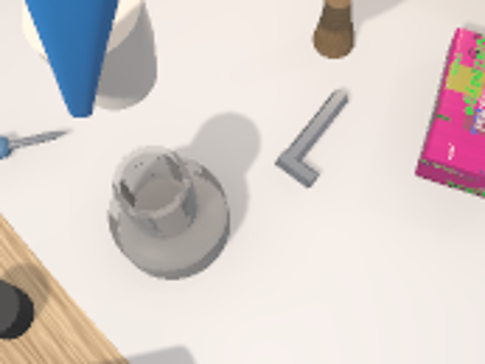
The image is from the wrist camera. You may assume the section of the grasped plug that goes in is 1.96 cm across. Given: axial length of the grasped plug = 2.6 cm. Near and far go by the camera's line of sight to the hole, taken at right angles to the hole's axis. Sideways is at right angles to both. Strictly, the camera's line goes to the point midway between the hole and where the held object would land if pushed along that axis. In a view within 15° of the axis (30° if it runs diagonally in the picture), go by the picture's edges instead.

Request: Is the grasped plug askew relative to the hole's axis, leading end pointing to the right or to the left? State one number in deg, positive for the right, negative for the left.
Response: 2
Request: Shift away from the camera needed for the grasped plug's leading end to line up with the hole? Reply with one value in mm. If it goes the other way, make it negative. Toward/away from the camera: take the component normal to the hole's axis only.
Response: 11.0
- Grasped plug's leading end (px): (118, 73)
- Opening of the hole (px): (150, 181)
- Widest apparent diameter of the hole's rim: 63 px
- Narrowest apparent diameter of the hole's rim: 58 px
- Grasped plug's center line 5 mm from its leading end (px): (112, 62)
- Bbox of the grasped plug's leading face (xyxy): [80, 38, 157, 110]
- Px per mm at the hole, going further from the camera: 2.9
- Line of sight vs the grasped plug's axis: 29°
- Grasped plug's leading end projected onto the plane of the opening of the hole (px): (178, 203)
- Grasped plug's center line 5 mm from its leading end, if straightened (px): (112, 61)
